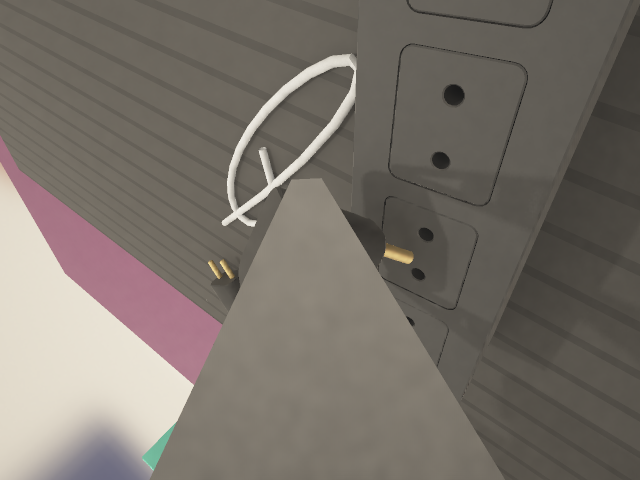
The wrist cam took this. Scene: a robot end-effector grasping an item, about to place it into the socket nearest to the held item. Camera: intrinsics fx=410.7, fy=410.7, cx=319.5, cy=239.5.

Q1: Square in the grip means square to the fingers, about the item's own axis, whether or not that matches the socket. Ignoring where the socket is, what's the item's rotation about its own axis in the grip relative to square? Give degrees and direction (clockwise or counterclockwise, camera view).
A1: 11° counterclockwise
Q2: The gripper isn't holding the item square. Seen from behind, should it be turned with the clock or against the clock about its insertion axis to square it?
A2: It should be turned with the clock.
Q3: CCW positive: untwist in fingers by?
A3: -11°
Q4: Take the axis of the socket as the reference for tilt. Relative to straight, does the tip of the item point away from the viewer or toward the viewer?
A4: away
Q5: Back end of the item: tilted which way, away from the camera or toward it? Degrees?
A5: Toward the camera, 24°
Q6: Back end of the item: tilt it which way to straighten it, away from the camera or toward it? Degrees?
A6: Away from the camera, 24°
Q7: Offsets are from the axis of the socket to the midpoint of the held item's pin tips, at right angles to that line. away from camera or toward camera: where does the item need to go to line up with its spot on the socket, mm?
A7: toward camera, 7.5 mm
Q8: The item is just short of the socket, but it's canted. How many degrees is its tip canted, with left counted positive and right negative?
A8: -49°
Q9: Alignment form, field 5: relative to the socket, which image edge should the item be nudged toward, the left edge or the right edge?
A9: Right edge
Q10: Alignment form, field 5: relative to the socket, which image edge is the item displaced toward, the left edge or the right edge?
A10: Left edge
